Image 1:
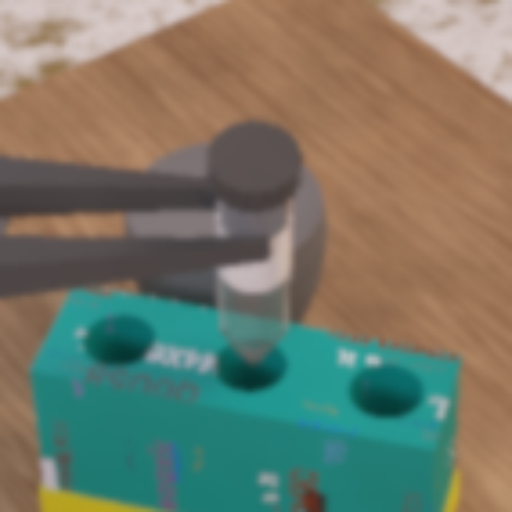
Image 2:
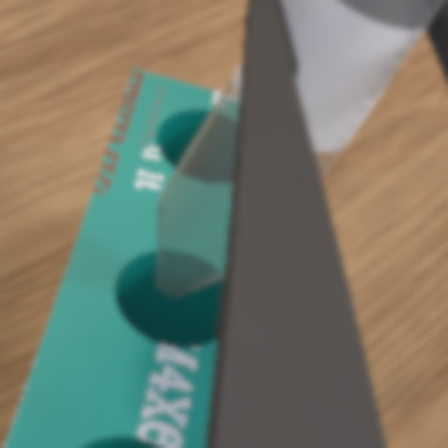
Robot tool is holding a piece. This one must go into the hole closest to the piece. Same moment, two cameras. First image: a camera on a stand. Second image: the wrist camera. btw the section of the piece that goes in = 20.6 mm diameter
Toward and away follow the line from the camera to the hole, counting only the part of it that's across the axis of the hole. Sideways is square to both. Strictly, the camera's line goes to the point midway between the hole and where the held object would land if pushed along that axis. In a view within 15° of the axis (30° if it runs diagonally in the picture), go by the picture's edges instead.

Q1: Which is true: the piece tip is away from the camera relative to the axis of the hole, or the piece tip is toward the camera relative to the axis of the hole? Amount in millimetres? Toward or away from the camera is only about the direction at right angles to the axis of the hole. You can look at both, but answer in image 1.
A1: Away, 2 mm
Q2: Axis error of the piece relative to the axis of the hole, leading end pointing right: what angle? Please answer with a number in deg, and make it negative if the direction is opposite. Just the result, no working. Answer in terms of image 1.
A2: -1.2
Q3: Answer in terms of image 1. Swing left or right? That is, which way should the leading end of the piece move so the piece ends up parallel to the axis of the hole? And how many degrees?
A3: Right, 1.2°
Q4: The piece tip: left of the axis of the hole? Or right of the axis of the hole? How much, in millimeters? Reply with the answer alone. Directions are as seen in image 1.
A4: Right, 1 mm
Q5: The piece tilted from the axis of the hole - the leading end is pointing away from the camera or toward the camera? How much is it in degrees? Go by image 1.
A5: Away, 10.7°
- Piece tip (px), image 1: (253, 355)
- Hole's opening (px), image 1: (250, 365)
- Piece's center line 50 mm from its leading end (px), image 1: (254, 256)
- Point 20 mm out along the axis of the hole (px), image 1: (249, 317)
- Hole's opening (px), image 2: (176, 297)
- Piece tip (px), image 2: (170, 285)
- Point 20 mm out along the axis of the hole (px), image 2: (204, 230)
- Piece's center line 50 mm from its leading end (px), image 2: (302, 89)
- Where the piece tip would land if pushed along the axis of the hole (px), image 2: (166, 292)
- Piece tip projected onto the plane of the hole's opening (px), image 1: (253, 361)
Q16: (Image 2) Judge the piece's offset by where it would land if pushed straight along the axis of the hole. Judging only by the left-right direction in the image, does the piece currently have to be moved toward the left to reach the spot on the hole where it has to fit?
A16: No
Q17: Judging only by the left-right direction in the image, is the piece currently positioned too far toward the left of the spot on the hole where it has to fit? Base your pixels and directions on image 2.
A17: Yes
